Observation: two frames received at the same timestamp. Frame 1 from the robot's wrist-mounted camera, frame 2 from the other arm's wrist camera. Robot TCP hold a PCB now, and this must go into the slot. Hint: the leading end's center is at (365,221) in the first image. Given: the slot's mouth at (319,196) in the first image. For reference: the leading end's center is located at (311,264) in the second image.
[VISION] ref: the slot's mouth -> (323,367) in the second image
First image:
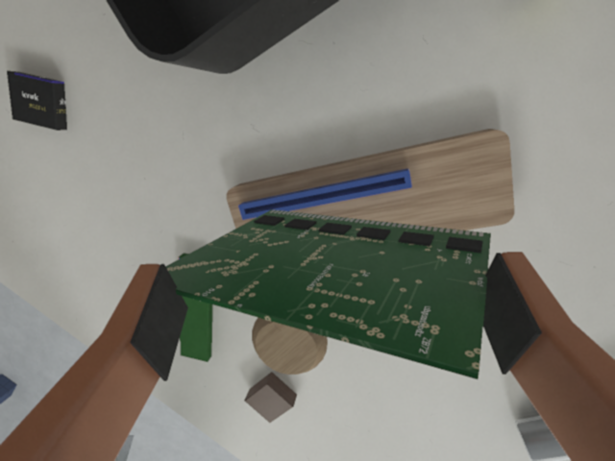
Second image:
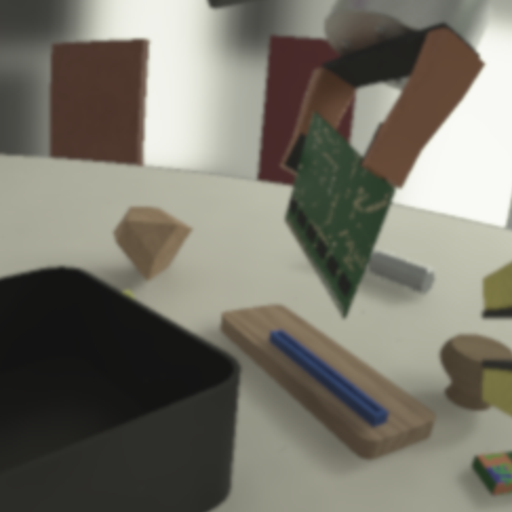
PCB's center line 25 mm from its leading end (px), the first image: (339,246)
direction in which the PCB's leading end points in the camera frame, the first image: [0.46, -0.34, 0.82]
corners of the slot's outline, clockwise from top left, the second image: (276,333), (281,332), (380,409), (375,411)
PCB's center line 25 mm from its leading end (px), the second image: (325,222)
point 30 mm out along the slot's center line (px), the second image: (332,313)
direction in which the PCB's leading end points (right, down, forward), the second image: [-0.20, 0.73, 0.65]
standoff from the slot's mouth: 4.6 cm
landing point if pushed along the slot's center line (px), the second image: (300,345)
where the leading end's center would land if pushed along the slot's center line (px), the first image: (368,193)
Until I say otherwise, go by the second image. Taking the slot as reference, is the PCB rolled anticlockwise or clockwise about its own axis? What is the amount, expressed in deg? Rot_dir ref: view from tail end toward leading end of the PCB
11 deg clockwise
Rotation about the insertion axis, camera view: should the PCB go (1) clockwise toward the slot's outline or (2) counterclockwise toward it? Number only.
2
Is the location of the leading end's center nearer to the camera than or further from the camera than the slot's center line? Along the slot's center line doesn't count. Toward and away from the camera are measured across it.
further
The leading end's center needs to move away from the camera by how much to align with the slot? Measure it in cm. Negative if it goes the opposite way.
-2.1
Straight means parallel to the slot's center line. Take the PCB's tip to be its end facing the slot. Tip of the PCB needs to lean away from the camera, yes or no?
No
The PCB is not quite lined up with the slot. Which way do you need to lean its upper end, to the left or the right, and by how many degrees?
To the left, 10°
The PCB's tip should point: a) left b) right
b
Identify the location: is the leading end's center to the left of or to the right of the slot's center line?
left
